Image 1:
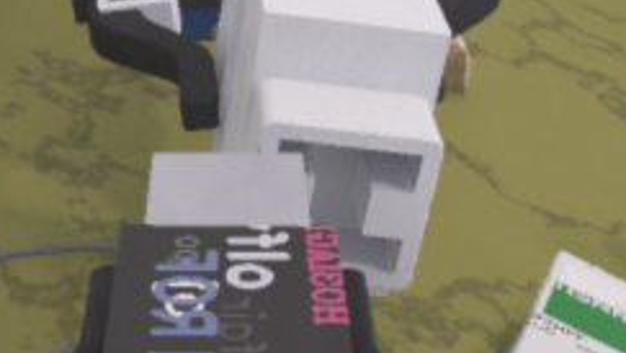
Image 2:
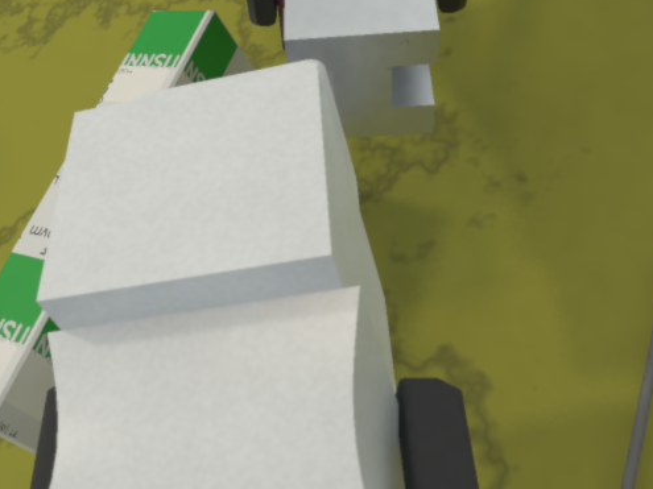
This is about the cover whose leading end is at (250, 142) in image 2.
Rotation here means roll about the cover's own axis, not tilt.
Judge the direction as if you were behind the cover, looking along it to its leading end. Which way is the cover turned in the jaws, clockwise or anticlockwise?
Anticlockwise
